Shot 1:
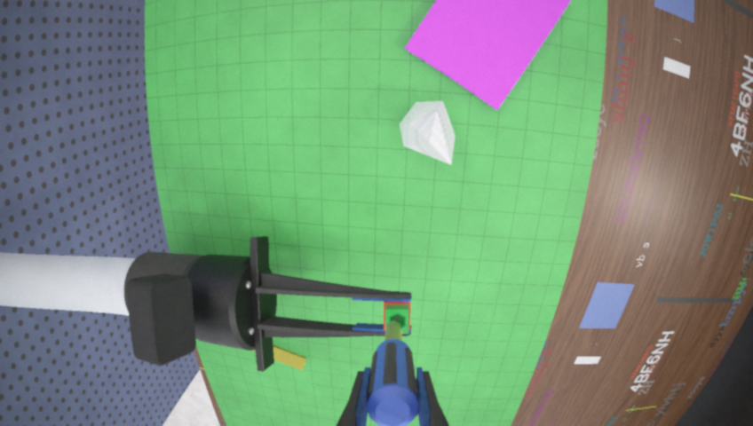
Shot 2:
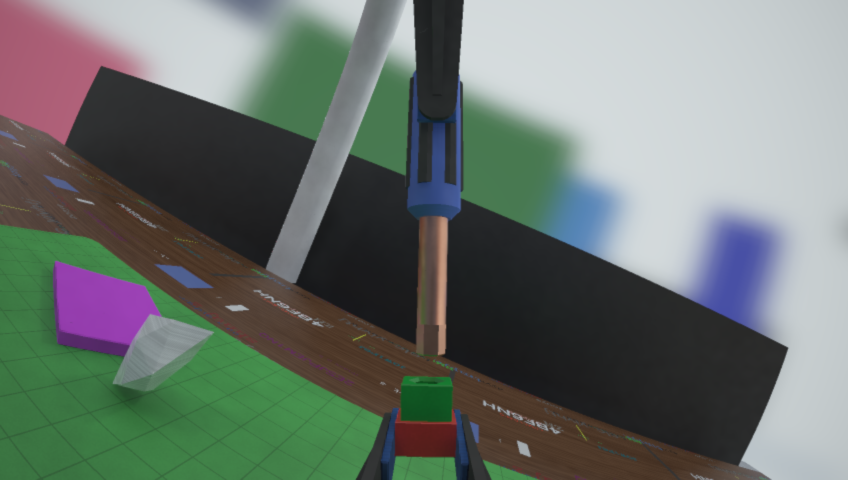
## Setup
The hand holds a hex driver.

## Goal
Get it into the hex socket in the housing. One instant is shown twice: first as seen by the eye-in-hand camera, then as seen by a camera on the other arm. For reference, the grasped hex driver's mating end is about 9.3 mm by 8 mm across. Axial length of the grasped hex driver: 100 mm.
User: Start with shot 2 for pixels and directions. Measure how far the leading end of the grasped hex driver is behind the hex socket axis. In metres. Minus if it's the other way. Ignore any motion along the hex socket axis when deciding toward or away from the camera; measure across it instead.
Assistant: -0.002

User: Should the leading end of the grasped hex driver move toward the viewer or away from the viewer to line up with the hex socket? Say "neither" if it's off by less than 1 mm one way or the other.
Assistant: Away

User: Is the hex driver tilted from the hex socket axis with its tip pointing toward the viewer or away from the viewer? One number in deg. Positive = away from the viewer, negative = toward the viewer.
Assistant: 0
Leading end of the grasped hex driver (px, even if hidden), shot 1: [393, 327]
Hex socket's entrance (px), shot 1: [397, 321]
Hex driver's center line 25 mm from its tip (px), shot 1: [393, 340]
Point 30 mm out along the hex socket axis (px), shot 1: [397, 336]
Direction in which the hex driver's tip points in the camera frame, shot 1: [0.04, 0.02, 1.00]
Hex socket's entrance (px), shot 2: [427, 380]
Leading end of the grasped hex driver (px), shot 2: [430, 354]
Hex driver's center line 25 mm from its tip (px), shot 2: [432, 277]
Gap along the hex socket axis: 0.009 m
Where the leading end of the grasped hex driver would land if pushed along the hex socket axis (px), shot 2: [429, 381]
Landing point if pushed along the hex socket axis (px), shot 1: [393, 323]
